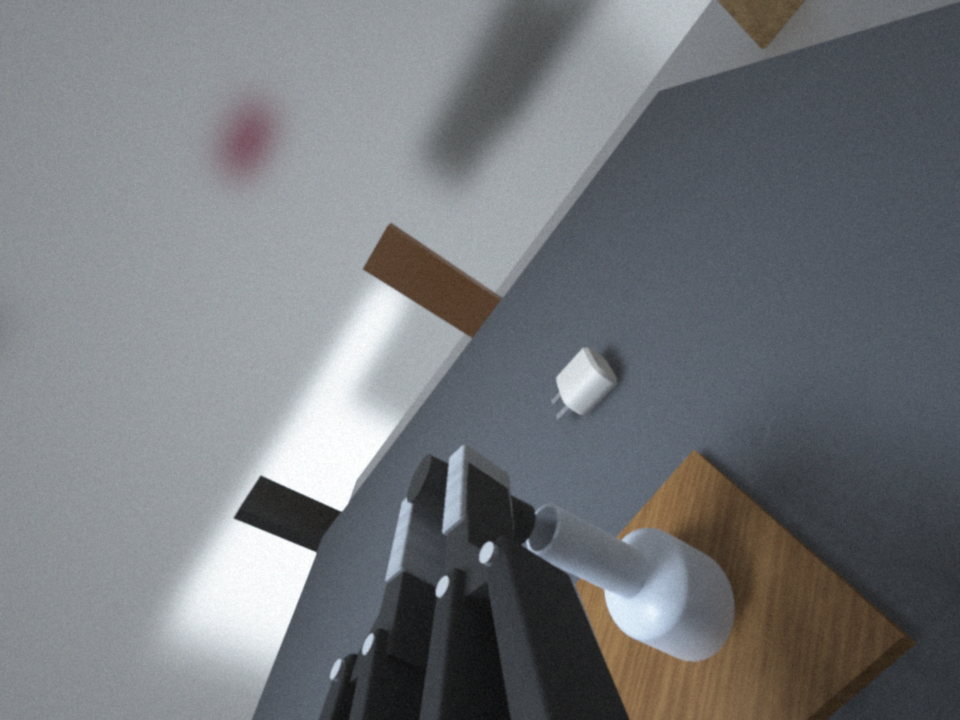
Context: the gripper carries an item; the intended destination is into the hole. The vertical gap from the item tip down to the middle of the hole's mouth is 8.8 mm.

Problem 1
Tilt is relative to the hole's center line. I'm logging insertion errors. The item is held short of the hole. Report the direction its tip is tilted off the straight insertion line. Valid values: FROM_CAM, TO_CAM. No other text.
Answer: TO_CAM

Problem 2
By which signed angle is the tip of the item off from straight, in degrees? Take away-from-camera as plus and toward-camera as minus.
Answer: -2°

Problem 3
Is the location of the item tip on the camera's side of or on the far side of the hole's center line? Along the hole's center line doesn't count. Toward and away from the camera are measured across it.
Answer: camera's side

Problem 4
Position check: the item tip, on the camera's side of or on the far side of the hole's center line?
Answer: camera's side

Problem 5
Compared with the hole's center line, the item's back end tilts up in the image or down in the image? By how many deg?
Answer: 2° down

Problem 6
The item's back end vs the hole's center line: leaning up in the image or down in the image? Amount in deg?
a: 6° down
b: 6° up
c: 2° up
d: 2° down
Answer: d

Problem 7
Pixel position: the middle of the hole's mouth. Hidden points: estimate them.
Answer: (542, 528)

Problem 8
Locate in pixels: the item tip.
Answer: (524, 524)

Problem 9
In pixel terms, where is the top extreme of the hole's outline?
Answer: (550, 507)

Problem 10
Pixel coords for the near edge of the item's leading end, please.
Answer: (533, 529)

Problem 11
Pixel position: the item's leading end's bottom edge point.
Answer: (516, 544)

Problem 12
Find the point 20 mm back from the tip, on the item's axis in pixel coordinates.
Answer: (477, 503)

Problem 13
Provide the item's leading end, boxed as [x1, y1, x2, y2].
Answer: [512, 504, 535, 544]

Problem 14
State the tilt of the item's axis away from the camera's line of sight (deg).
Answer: 61

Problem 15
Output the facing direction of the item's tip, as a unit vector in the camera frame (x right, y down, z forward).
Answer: [0.85, 0.47, 0.25]

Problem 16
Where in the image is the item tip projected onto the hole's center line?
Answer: (523, 519)

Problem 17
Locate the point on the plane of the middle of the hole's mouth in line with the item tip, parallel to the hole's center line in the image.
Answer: (542, 533)

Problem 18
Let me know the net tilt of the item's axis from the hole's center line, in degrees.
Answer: 3
